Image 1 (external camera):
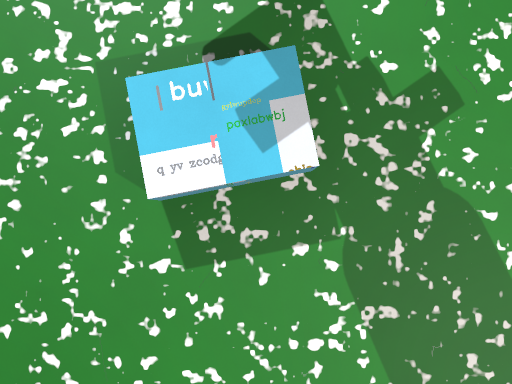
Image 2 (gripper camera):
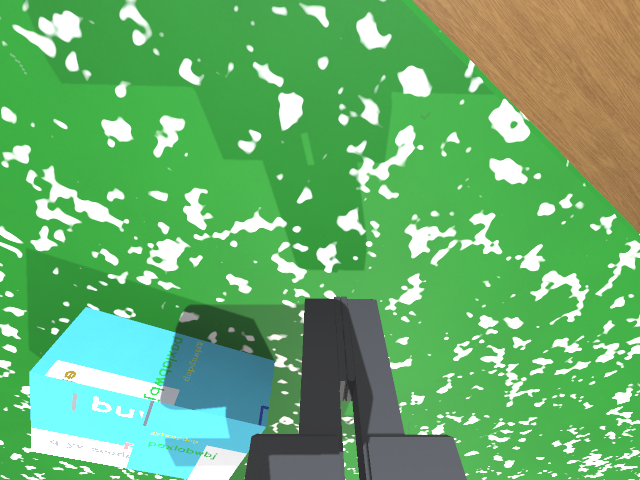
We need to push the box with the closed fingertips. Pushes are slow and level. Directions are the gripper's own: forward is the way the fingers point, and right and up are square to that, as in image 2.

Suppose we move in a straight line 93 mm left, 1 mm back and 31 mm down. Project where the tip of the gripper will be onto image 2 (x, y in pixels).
(115, 357)

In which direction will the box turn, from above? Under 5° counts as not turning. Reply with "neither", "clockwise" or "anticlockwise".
anticlockwise
